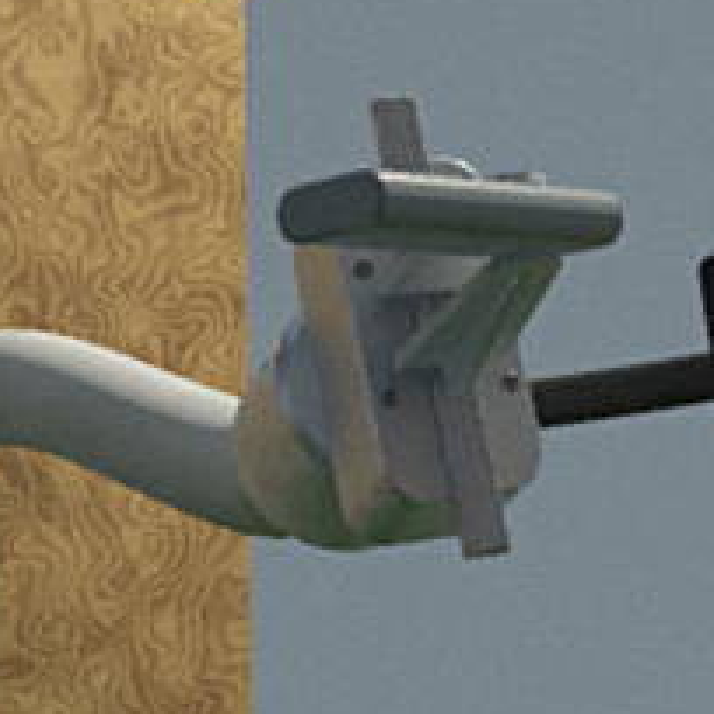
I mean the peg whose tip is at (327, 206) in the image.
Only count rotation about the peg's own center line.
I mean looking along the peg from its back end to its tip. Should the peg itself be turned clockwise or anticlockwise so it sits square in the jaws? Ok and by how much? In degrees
10° clockwise

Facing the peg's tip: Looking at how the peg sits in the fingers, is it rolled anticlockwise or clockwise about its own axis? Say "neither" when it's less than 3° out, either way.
Clockwise

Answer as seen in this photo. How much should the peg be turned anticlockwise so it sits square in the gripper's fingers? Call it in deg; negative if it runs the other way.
+10

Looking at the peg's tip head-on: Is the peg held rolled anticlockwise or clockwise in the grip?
Clockwise
